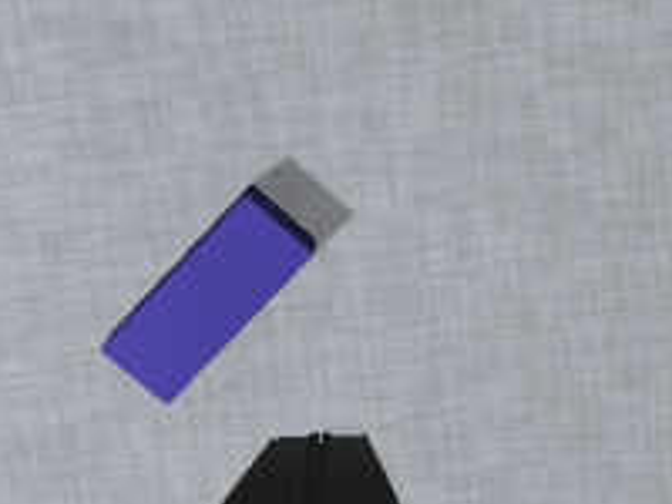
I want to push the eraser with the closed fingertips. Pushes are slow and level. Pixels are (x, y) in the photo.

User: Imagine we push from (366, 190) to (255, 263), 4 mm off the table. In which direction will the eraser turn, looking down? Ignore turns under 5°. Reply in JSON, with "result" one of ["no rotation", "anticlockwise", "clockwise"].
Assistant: {"result": "no rotation"}
